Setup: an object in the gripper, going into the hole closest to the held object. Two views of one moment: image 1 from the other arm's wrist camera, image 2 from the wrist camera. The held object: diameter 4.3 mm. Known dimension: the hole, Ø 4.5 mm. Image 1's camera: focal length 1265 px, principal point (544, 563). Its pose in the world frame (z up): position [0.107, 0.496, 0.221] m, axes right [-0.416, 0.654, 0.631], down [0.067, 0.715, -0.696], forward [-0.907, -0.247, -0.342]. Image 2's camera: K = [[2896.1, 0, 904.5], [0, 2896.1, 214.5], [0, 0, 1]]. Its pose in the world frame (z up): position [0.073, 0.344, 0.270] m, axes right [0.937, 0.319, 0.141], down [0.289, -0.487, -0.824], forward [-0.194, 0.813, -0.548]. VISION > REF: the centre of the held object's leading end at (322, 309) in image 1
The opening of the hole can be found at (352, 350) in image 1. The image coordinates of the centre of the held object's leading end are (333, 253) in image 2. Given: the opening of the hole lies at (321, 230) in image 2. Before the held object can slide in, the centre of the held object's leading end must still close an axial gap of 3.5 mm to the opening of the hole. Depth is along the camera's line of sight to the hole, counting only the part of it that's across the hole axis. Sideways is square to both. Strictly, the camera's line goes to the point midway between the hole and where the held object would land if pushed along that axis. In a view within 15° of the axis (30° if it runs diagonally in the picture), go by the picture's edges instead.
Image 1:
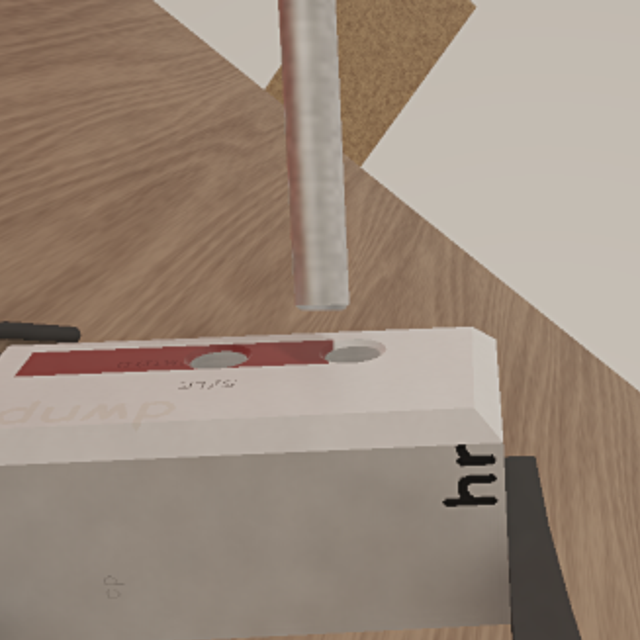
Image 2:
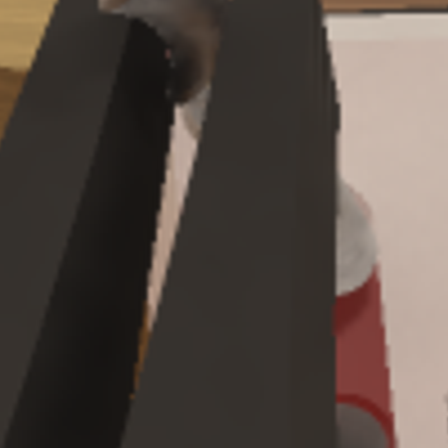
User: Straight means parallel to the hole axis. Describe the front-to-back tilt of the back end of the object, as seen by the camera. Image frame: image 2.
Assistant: Leaning toward the camera

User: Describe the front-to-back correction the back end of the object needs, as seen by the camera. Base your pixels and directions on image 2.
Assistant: Leaning away from the camera

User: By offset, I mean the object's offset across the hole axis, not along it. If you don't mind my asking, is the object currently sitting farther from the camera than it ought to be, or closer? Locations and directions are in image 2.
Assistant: closer

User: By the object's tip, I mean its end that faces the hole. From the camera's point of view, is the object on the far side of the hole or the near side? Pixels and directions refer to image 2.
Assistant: The near side

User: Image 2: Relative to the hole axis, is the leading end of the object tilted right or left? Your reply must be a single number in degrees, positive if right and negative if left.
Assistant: 15.3

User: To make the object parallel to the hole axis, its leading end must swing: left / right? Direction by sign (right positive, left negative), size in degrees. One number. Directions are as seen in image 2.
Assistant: -15.3
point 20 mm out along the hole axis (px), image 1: (325, 89)
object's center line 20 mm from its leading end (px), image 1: (308, 40)
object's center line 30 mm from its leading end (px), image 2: (205, 56)
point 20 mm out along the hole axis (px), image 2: (393, 109)
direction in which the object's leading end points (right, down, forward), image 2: [-0.03, 0.26, 0.97]
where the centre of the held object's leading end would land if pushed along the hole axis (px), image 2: (322, 271)
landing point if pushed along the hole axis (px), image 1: (327, 351)
